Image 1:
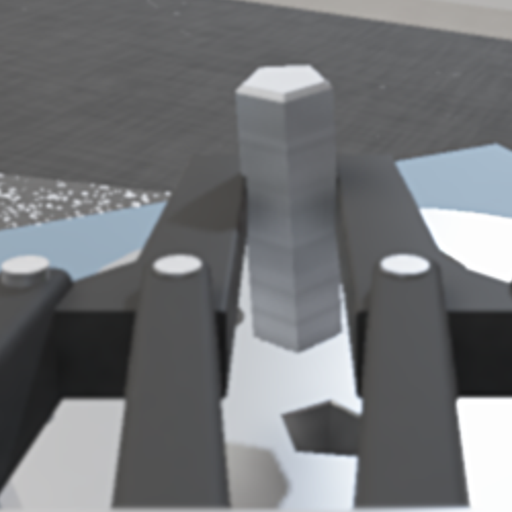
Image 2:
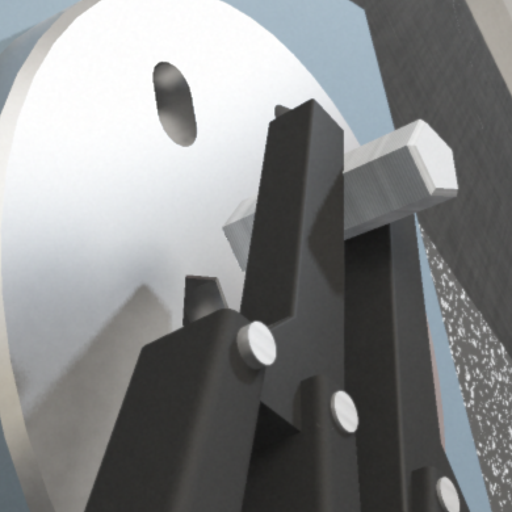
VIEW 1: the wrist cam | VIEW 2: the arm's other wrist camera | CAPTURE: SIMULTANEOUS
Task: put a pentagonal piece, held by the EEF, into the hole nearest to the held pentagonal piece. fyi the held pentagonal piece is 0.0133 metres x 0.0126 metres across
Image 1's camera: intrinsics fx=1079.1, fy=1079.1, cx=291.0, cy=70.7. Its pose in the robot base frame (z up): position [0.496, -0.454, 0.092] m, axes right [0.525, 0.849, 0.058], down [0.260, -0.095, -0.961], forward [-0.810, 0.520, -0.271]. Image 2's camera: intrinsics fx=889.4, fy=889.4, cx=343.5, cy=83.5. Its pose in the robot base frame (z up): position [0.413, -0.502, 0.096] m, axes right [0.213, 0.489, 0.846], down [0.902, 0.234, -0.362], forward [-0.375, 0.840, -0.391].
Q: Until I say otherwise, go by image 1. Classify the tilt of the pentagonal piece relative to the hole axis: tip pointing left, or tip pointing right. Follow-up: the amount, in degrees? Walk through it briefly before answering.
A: Tip at [298, 332]
30 mm back along its center line: [287, 147]
If it were straight, that would be at [310, 142]
The difference has a component of 22.2 px left
At about 7.08 px/mm, that's 22.2 / 7.08 = 3.1 mm
Its tail end leans asin(3.1 / 30) = 6° that way, so its tip points right
=> 6° right
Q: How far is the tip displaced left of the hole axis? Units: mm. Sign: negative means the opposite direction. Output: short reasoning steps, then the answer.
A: Tip at [298, 332], hole at [329, 428]
Gap along the axis ≈ 10.7 mm
Pushed straight in, it lands at [293, 395]
Its miss has a component of 38.0 px left
Scale that way ≈ 6.74 px/mm
Offset = 38.0 / 6.74 = 5.6 mm
=> 5.6
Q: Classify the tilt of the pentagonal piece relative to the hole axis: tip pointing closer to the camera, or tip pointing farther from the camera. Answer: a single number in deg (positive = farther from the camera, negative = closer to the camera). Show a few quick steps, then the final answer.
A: If it were straight, the pentagonal piece would be seen about 61° from end-on
It's seen about 57° from end-on
Its tail end leans 61 - 57 = 4° closer to the camera, so its tip points farther from the camera
=> 4
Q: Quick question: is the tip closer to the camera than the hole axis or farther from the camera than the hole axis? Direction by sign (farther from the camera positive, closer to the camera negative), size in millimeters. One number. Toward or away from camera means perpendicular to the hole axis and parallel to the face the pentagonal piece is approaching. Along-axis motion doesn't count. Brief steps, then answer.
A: Image 1: tip at [298, 332], hole at [329, 428]
Image 2: tip at [246, 240], hole at [207, 311]
Let g be the gap along the axis, d the offset away from image 1's camera, and s the offset to the right in image 1
s ≈ -5.6 mm
In image 1 it looks 13.2 mm out along the axis: 0.83 g + 0.56 d + 0.01 s = 13.2
In image 2 it looks -9.5 mm across the axis (down is positive): -0.68 d + 0.73 s = -9.5
Solving: g = 10.6 mm, d = 8.0 mm
=> 8.0
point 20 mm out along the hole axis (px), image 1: [339, 304]
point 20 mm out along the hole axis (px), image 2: [301, 280]
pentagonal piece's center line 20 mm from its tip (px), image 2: [335, 202]
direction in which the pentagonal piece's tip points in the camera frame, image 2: [-0.78, 0.40, 0.49]
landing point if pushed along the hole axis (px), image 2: [199, 257]
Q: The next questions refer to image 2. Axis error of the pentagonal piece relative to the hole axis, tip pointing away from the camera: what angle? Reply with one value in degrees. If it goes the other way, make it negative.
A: 7
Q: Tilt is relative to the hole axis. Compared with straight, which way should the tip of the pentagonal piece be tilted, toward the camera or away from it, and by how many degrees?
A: Toward the camera, 7°
